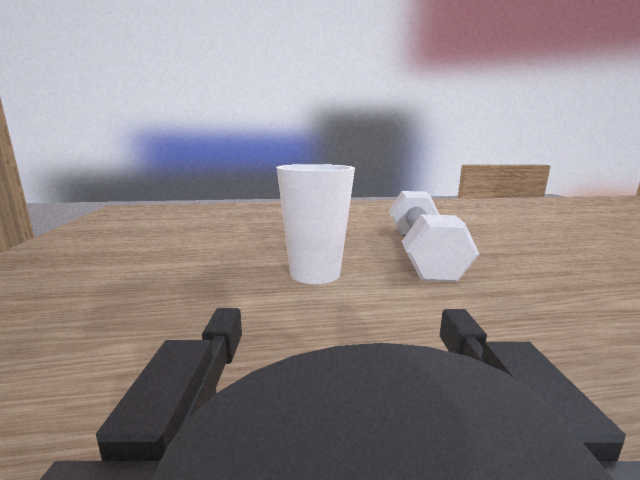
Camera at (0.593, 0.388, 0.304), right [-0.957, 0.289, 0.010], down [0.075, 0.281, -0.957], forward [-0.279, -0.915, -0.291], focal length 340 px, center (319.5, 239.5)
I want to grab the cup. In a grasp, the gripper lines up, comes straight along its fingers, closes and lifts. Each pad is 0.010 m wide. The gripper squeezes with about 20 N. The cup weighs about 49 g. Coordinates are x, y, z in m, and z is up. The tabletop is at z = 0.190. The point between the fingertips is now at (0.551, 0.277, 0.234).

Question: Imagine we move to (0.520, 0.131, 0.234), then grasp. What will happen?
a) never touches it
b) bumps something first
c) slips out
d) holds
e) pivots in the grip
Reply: d

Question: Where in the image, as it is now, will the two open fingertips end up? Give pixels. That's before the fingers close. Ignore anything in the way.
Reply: (266, 225) and (362, 226)

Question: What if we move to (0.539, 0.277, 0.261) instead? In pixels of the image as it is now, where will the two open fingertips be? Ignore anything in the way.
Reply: (268, 253) and (473, 255)

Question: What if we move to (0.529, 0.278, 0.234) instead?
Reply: (295, 315) and (485, 315)

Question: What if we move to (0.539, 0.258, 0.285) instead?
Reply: (261, 184) and (450, 185)
